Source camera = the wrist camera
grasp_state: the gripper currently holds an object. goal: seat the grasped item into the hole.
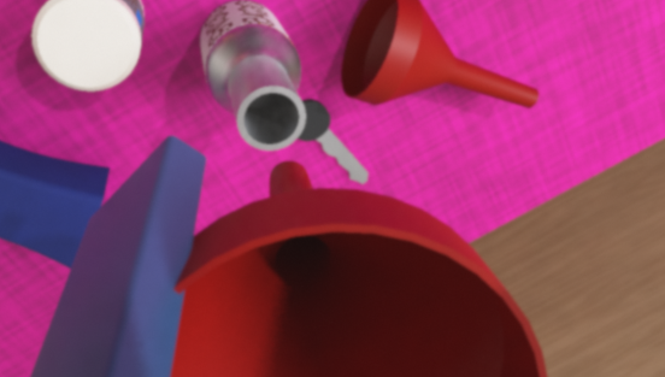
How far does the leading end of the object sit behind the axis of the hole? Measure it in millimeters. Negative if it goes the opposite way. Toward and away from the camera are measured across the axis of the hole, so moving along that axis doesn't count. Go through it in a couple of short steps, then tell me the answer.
Tip at (288, 179), hole at (271, 118)
Gap along the axis ≈ 37.7 mm
Pushed straight in, it lands at (266, 117)
Its miss has a component of 3.6 px toward the viewer
Scale that way ≈ 3.23 px/mm
Offset = 3.6 / 3.23 = 1.1 mm
Answer: -1.1
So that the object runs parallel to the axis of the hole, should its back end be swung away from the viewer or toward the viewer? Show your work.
If it were straight, the object would be seen about 30° from end-on
It's seen about 19° from end-on
Its back end leans 30 - 19 = 11° toward the viewer, so its tip points away from the viewer
Answer: Away
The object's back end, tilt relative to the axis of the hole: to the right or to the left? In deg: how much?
Left, 3 deg
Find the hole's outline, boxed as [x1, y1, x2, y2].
[244, 92, 299, 144]
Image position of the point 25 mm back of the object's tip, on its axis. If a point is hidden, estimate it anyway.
(296, 222)
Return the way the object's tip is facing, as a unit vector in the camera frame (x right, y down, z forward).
[-0.05, -0.26, 0.96]
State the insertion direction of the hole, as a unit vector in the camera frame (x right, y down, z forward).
[-0.16, -0.40, 0.90]
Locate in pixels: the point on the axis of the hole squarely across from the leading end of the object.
(295, 181)
